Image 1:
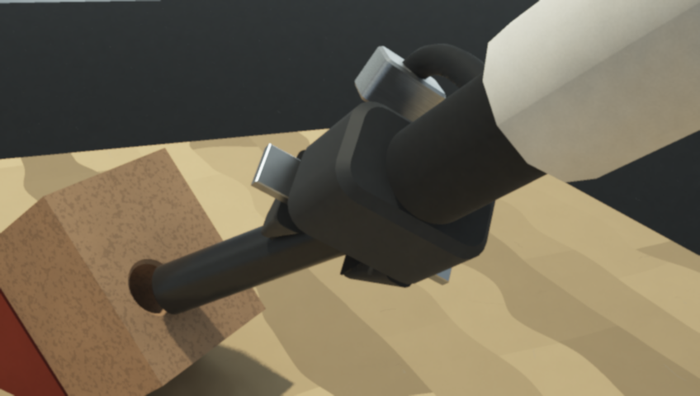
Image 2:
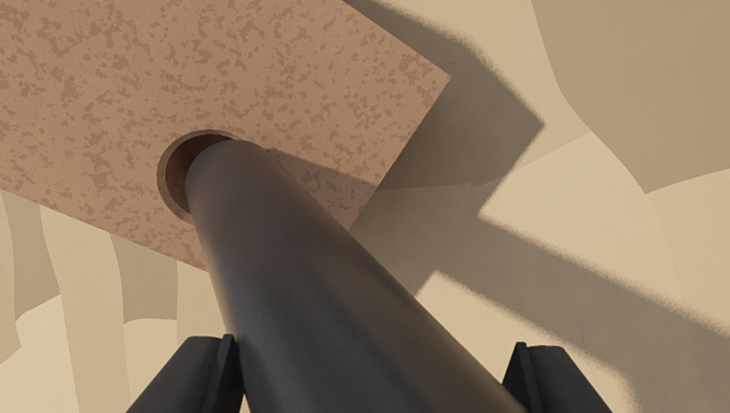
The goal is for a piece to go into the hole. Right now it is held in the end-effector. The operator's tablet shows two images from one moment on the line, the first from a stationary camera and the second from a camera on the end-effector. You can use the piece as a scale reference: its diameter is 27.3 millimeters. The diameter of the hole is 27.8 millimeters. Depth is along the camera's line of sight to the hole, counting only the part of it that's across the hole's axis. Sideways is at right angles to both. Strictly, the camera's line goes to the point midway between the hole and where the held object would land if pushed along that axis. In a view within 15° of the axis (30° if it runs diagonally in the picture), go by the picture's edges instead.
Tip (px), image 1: x=166, y=290
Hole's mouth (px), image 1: x=154, y=287
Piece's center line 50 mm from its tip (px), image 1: x=244, y=261
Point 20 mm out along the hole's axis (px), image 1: x=176, y=272
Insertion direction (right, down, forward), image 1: [-0.70, 0.43, 0.57]
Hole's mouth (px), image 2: x=213, y=181
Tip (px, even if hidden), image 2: x=234, y=184
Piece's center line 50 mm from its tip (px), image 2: x=277, y=255
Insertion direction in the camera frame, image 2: [-0.18, -0.42, 0.89]
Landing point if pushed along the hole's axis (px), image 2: x=234, y=180
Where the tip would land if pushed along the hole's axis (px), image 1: x=163, y=292

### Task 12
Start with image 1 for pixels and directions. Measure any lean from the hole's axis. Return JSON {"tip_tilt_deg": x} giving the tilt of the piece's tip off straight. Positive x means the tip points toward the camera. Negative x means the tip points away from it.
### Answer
{"tip_tilt_deg": 11}

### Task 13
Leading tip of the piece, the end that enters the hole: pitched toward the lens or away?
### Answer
Toward the lens

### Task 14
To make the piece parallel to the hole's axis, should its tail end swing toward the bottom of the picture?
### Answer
No

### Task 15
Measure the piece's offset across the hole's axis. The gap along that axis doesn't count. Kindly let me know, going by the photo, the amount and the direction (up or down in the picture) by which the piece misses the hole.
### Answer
Down, 5 mm

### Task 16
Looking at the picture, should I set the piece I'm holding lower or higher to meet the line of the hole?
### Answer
higher

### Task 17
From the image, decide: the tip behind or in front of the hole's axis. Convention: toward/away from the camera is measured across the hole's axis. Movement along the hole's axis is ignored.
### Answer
Behind

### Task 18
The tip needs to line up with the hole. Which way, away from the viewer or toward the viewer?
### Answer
Toward

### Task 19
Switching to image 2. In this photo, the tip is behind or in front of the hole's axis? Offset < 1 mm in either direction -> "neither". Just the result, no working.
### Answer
In front

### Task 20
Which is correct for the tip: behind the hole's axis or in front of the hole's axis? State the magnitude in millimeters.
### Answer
In front, 2 mm
